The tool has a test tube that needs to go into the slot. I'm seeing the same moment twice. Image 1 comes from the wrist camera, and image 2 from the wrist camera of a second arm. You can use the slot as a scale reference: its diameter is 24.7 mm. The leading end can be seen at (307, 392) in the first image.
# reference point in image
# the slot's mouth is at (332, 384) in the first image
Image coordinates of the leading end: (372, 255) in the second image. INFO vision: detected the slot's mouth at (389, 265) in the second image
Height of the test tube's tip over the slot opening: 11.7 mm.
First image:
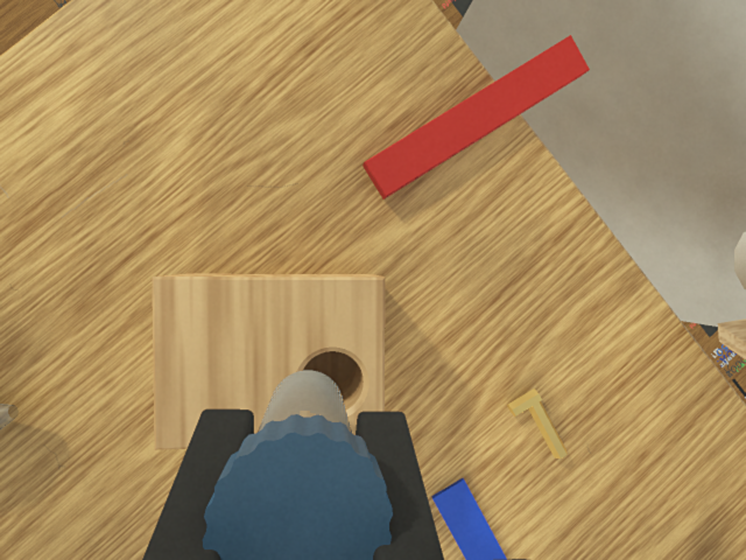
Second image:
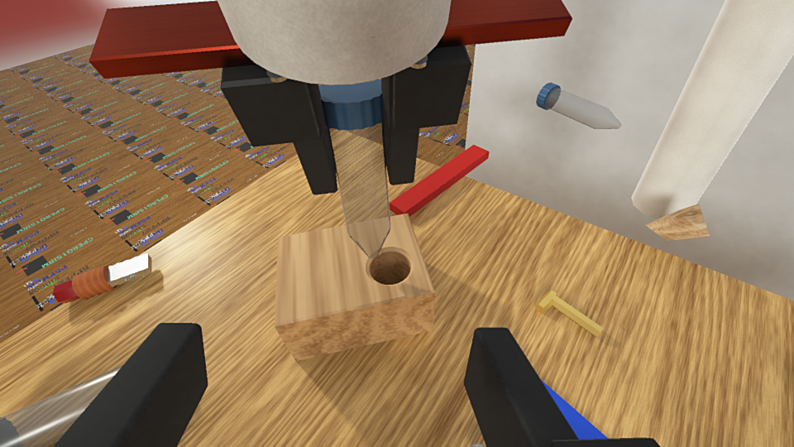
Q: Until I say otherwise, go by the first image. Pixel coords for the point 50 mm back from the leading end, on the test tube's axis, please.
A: (305, 437)
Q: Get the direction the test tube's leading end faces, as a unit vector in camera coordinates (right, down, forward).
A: [-0.13, 0.03, 0.99]
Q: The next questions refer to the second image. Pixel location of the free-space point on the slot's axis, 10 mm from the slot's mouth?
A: (388, 254)
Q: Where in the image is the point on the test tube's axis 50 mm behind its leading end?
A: (362, 180)
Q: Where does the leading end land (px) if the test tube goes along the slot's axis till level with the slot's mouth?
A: (374, 267)
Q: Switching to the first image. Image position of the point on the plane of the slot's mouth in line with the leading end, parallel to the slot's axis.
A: (308, 383)
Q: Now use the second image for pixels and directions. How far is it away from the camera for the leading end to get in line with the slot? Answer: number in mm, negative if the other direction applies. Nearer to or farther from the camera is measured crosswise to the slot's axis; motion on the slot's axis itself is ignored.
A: +0.3
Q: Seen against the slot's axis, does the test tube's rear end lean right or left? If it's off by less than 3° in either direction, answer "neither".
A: neither
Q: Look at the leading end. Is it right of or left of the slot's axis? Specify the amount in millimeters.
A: left, 8.9 mm
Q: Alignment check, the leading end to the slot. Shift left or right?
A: right
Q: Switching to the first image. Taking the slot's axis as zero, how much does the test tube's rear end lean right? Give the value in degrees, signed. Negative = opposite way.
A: +1
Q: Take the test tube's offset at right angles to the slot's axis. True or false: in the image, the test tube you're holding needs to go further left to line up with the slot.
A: False
